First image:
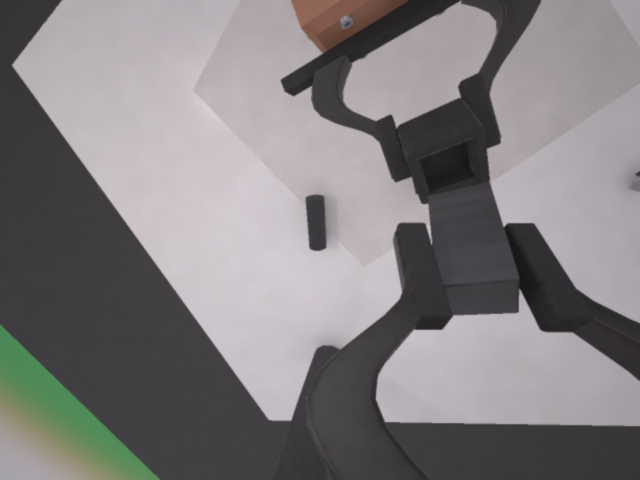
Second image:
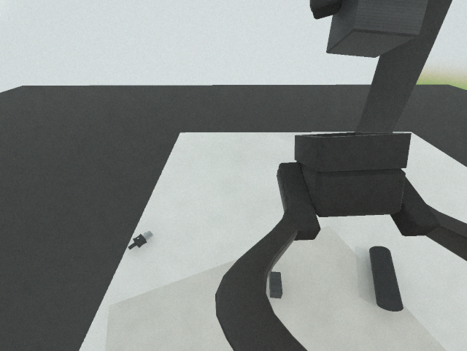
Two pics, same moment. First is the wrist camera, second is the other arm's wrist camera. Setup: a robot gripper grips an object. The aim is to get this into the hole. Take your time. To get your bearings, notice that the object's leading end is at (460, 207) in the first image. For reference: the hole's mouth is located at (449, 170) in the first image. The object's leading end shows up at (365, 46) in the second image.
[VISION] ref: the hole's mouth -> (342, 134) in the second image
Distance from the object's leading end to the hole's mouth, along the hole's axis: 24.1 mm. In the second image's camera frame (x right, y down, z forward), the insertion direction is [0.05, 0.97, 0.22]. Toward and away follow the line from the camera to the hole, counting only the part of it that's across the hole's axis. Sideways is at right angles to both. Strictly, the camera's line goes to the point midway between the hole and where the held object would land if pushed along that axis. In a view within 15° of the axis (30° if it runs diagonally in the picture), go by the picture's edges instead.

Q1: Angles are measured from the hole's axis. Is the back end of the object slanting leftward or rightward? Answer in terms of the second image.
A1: It slants rightward.
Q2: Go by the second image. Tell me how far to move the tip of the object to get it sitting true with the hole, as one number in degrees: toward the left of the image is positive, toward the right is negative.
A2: -7°
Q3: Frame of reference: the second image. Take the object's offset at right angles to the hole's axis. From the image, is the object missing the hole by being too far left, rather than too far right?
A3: No
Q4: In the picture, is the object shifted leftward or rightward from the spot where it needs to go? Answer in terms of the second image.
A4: It's shifted rightward.
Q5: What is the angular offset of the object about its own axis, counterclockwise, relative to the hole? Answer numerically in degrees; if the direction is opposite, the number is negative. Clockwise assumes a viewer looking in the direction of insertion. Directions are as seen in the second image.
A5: -1
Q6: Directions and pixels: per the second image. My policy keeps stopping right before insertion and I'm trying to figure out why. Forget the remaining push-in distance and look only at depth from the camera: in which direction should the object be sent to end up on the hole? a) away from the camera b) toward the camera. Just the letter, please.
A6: a
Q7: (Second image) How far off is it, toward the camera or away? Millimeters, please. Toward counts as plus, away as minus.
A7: +3.7 mm
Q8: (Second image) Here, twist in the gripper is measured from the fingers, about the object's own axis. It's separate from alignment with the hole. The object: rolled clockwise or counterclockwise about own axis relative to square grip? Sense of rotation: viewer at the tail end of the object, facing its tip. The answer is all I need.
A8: counterclockwise
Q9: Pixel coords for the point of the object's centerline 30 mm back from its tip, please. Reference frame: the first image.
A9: (478, 298)
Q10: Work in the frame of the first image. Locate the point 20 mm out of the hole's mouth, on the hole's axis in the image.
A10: (465, 207)
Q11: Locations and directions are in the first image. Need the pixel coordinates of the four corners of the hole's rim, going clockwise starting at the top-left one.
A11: (420, 161), (471, 142), (476, 178), (430, 194)
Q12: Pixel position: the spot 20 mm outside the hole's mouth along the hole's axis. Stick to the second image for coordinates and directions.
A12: (347, 68)
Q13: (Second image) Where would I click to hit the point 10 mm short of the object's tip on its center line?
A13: (374, 4)
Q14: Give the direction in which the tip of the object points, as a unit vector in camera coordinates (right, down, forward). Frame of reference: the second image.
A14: [-0.09, 0.97, 0.23]
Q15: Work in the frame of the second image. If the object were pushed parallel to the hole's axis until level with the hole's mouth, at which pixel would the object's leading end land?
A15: (358, 134)
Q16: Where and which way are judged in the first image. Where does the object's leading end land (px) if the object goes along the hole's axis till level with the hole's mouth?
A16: (440, 161)
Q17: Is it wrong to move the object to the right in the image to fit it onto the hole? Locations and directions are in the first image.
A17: No
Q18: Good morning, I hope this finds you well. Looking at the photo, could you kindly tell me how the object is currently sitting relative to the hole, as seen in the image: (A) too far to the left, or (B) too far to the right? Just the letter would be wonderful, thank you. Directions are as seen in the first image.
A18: A
